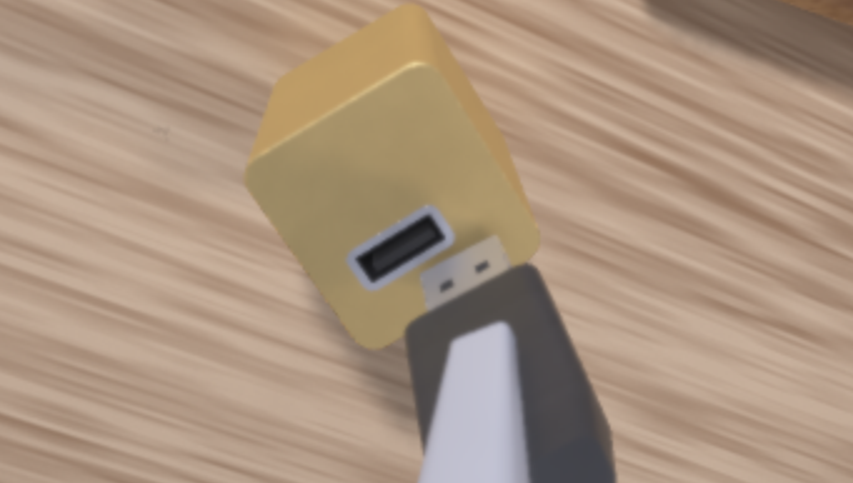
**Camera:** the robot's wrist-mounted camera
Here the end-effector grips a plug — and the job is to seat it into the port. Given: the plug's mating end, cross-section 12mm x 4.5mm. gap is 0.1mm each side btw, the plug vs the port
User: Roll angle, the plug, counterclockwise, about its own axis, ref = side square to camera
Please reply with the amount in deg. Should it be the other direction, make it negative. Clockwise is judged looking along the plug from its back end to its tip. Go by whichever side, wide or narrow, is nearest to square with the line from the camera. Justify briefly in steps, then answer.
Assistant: Across its tip, its midline runs from (425, 285) to (502, 245)
Square to the camera, that would run from (423, 279) to (504, 250)
So it's rolled about 9° counterclockwise
=> 9

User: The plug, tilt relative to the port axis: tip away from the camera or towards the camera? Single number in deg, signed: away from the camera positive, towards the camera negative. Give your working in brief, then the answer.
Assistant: If it were straight, the plug would be seen about 30° from end-on
It's seen about 34° from end-on
Its back end leans 34 - 30 = 4° away from the camera, so its tip points towards the camera
=> -4

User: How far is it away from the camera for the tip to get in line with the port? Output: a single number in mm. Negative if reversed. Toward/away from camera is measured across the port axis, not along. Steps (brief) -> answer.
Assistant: Tip at (463, 265), port at (400, 248)
Gap along the axis ≈ 1.8 mm
Pushed straight in, it lands at (462, 258)
Its miss has a component of 20.4 px away from the camera
Scale that way ≈ 6.5 px/mm
Offset = 20.4 / 6.5 = 3.1 mm
=> -3.1

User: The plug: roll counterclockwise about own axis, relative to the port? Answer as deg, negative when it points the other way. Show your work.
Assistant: Across its tip, its midline runs from (425, 285) to (502, 245)
Matched to the port, that would run from (427, 288) to (500, 242)
So it's rolled about 6° clockwise
=> -6

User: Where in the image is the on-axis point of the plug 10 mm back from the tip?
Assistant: (477, 308)

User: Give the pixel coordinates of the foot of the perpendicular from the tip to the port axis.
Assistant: (401, 254)
